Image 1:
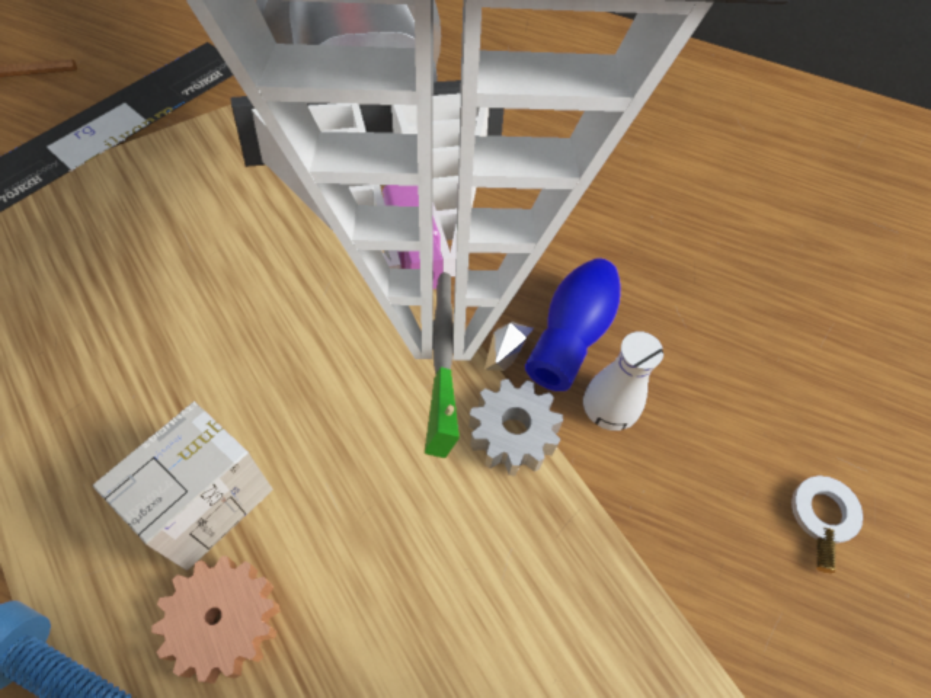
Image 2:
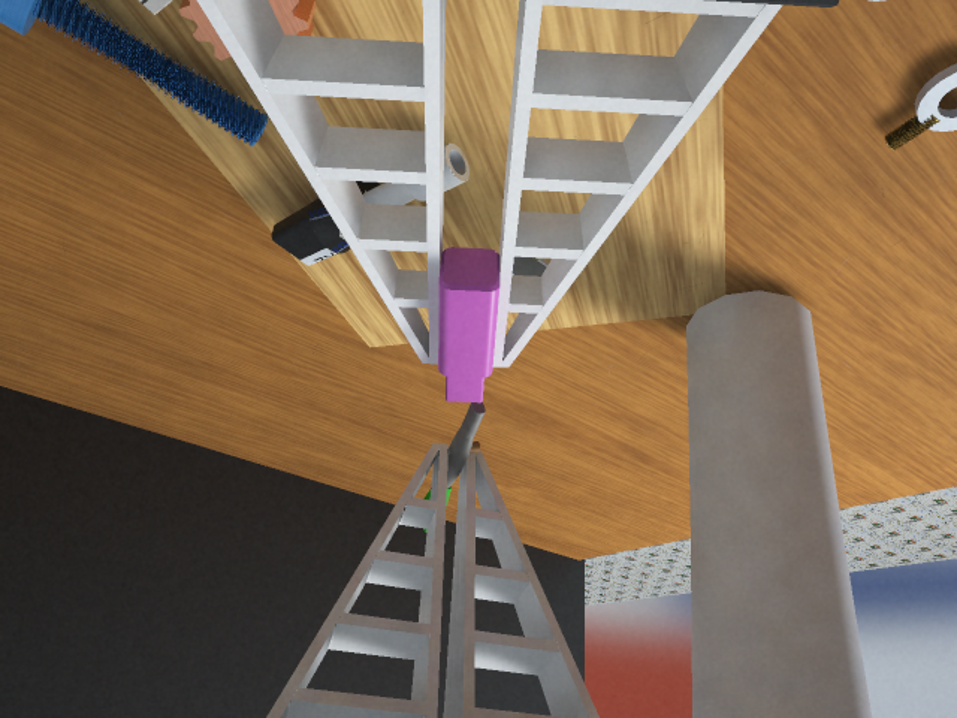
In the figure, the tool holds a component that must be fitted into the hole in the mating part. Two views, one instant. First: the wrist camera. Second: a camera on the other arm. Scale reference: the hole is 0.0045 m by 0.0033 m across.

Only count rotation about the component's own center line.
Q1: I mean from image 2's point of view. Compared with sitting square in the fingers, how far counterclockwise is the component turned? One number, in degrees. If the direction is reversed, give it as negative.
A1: 21

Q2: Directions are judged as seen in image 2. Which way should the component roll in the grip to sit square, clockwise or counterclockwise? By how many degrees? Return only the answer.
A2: 21 degrees clockwise
